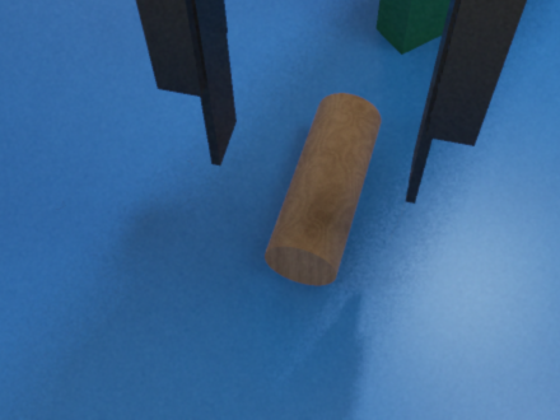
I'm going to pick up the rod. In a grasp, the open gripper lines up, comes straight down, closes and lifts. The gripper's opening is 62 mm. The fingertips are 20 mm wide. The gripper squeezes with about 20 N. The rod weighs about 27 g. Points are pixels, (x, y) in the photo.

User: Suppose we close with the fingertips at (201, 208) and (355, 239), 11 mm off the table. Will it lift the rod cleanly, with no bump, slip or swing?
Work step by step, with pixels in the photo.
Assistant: Way in: clear.
The fingers overlap it by 16 mm from their tips.
Width at the pads: 31 mm
Once gripped, the pads press on it head-on.
Weight: about 27 g
Center of mass: (326, 185), 20 mm horizontally from the middle of where it's gripped
The pads can hold that.
Answer: Yes
